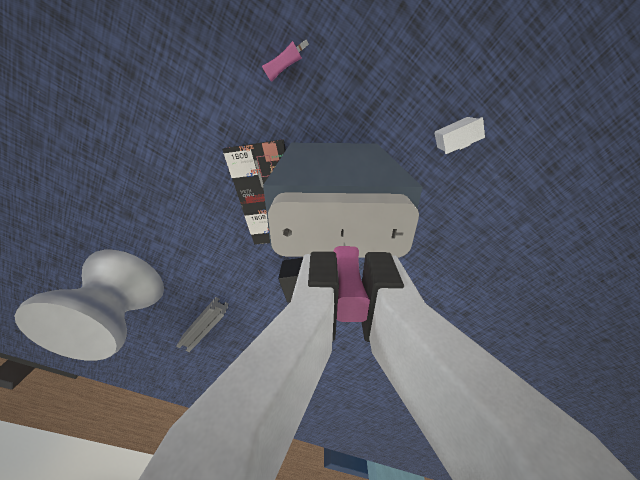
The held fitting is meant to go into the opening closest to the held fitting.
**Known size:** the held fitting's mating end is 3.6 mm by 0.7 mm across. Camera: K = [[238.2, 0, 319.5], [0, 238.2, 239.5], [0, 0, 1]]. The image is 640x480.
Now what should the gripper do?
It's lined up and straight, so push it straight in.
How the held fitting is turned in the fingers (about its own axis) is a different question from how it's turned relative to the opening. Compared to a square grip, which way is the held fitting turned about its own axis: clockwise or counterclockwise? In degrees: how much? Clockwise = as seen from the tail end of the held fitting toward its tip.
Hard to tell from this view: probably between 29 degrees clockwise and 6 degrees counterclockwise. I'd look again from closer, or from another side.
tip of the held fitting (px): (344, 245)
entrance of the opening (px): (342, 233)
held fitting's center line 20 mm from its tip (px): (348, 276)
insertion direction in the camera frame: [0.01, -0.53, 0.85]
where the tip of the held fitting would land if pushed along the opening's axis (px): (342, 233)
